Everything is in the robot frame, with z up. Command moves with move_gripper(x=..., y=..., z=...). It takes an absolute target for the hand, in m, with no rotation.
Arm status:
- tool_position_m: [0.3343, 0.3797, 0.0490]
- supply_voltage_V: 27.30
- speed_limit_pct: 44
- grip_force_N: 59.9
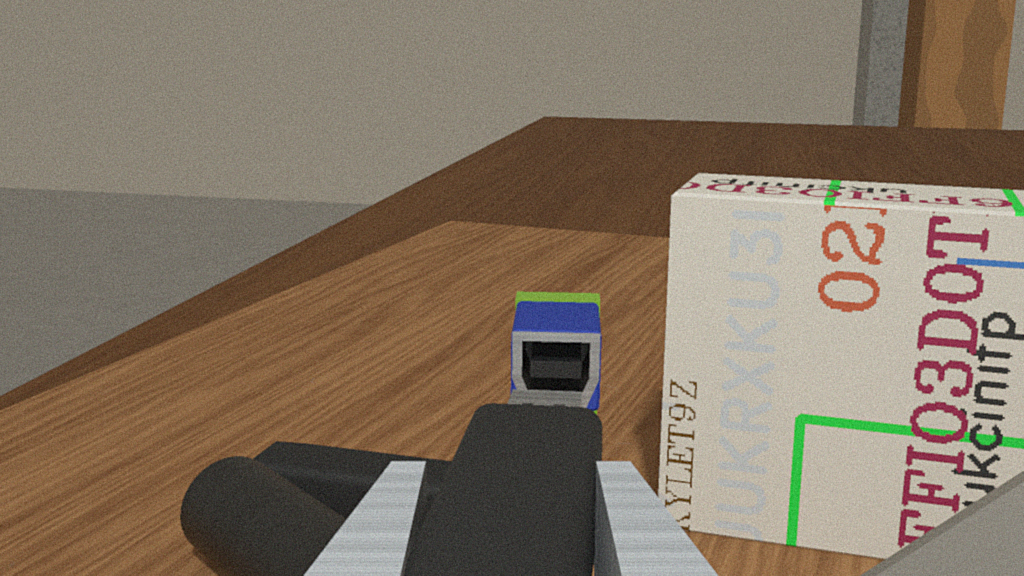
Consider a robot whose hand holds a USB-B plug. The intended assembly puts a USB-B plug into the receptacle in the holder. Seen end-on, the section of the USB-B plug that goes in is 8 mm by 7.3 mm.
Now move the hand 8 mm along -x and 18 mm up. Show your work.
Now at [0.3343, 0.3797, 0.0490]
Move by [-0.0080, 0.0000, 0.0180]
x: 0.3343 - 0.0080 = 0.3263
y: 0.3797 + 0.0000 = 0.3797
z: 0.0490 + 0.0180 = 0.0670
So: move_gripper(x=0.3263, y=0.3797, z=0.0670)
